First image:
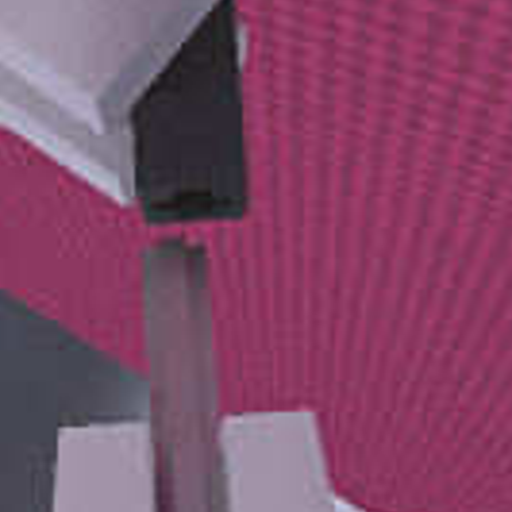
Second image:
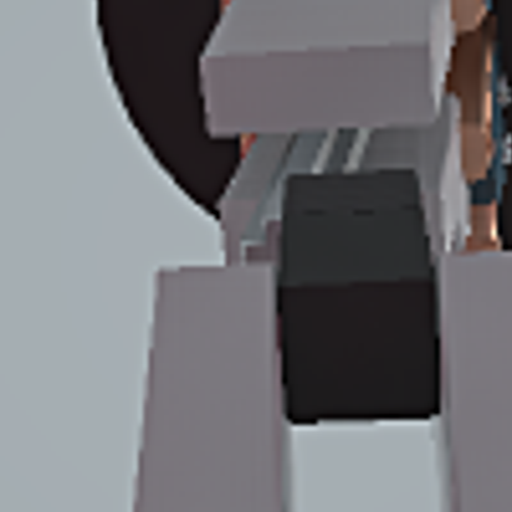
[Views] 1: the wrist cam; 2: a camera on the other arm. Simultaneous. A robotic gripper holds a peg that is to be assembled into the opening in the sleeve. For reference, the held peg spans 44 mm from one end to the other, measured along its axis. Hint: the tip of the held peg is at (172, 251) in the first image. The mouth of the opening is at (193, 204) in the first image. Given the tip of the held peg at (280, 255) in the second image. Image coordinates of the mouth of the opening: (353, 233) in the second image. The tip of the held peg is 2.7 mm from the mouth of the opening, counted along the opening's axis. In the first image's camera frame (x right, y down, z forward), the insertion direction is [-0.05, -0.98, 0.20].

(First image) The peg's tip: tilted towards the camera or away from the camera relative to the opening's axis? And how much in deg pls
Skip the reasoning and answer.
8 deg away
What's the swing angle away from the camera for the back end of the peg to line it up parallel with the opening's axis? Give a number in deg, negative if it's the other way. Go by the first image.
8
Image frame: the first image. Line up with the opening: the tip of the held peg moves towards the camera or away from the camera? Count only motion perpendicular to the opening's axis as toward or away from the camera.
towards
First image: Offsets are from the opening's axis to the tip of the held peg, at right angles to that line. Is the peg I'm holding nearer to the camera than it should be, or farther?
It's farther than it should be.
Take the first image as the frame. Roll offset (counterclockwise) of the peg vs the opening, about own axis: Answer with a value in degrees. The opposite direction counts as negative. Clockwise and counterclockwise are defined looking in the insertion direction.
-2
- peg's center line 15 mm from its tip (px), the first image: (182, 378)
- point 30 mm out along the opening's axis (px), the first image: (210, 488)
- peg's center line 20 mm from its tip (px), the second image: (313, 176)
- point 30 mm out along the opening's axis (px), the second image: (348, 129)
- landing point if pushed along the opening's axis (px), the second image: (279, 267)
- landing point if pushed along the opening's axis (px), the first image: (171, 228)
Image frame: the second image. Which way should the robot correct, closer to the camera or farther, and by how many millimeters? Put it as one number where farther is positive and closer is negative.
-3.2 mm
